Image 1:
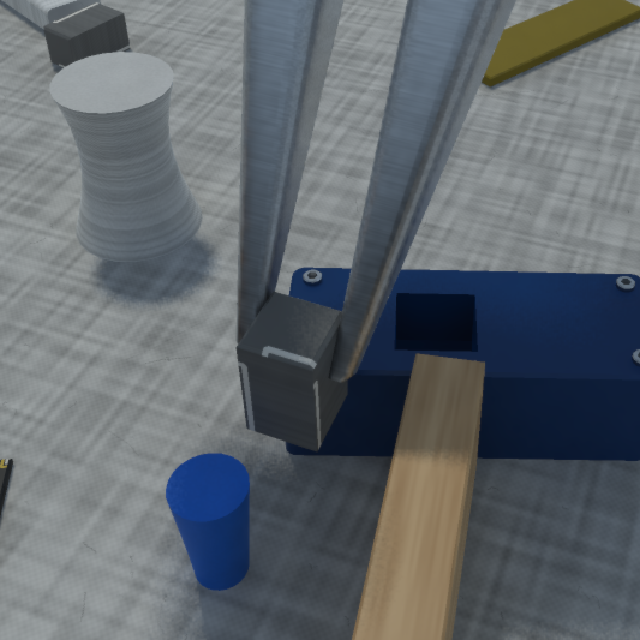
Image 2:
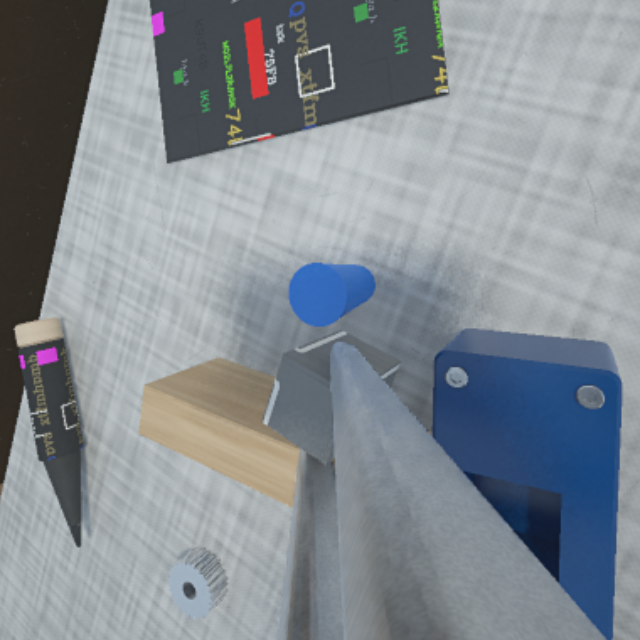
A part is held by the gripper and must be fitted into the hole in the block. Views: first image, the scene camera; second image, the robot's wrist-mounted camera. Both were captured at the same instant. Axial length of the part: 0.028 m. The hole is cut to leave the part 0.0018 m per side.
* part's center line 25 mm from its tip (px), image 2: (308, 405)
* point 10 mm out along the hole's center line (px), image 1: (437, 291)
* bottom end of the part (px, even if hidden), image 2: (360, 373)
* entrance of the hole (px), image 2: (509, 525)
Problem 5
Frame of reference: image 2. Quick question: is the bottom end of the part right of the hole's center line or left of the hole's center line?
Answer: left
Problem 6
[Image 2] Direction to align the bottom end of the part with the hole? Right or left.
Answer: right
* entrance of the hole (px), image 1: (436, 321)
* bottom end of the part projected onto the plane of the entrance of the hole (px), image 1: (299, 426)
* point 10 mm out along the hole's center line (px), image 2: (503, 550)
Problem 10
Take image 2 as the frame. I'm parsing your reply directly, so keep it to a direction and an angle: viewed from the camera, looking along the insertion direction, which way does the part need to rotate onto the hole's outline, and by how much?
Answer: counterclockwise 19.3°
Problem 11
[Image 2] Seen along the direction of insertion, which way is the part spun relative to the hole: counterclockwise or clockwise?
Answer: It's spun clockwise.
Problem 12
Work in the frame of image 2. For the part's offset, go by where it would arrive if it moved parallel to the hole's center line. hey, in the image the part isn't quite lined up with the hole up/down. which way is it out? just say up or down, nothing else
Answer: up
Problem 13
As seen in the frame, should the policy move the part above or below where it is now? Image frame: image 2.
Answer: Below
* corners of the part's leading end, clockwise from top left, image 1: (282, 379), (342, 398), (315, 449), (252, 429)
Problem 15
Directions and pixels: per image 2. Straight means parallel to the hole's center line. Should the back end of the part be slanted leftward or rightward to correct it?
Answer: It should be slanted rightward.
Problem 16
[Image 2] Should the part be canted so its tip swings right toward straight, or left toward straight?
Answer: Left
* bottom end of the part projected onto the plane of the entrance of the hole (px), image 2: (367, 369)
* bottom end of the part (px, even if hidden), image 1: (298, 413)
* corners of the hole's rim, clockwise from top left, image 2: (463, 470), (561, 493), (558, 585), (460, 555)
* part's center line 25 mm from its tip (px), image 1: (292, 335)
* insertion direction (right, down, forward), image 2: [0.49, -0.04, 0.87]
